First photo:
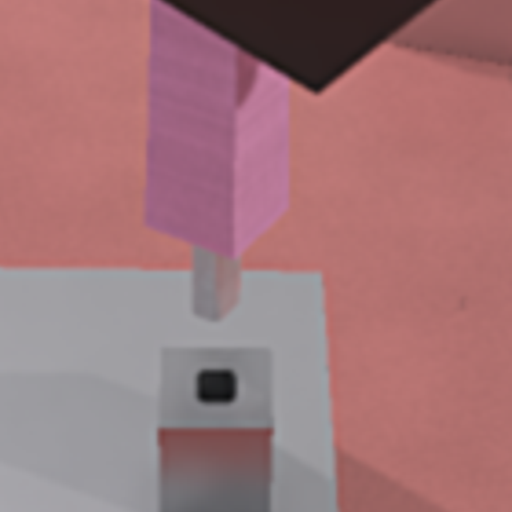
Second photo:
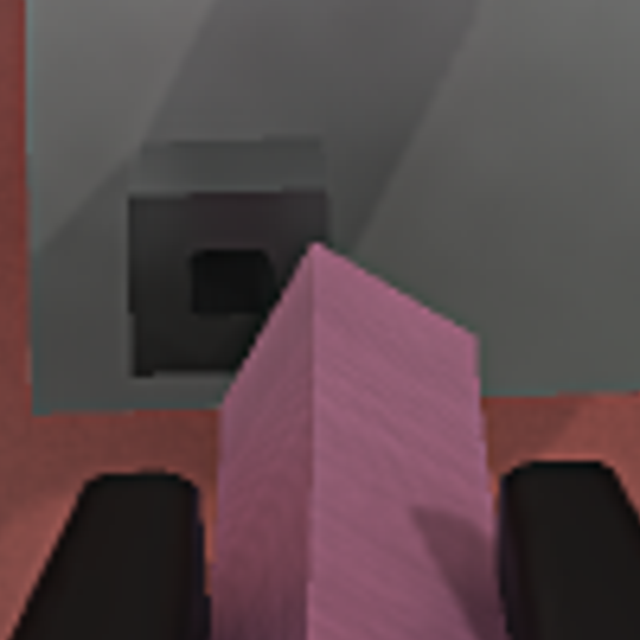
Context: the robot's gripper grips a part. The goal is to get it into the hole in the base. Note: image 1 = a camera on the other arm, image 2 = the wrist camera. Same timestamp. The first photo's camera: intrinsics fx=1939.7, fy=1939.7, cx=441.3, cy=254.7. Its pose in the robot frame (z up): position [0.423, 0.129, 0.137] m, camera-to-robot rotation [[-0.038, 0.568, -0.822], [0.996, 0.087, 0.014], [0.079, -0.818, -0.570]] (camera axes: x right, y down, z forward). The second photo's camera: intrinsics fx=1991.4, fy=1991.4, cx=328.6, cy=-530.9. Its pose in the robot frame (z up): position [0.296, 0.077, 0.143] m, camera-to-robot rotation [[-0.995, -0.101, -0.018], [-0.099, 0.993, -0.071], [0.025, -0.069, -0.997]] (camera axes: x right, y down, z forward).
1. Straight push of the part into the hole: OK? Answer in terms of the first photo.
No. Twist the part 32° anticlockwise, as seen from its back end. Move the part 0.62 cm nearer to the camera. Then push it straight in.
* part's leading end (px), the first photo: (215, 306)
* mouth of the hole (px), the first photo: (216, 386)
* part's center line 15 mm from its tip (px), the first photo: (218, 162)
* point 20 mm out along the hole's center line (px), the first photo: (219, 189)
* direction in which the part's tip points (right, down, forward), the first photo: [-0.08, 0.80, 0.59]
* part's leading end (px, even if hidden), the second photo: (346, 300)
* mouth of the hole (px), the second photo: (229, 282)
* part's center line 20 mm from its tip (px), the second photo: (350, 464)
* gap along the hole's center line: 0.38 cm
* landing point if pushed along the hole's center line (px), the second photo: (344, 275)
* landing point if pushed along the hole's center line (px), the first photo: (215, 341)

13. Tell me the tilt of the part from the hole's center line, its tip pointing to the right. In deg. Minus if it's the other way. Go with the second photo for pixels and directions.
1
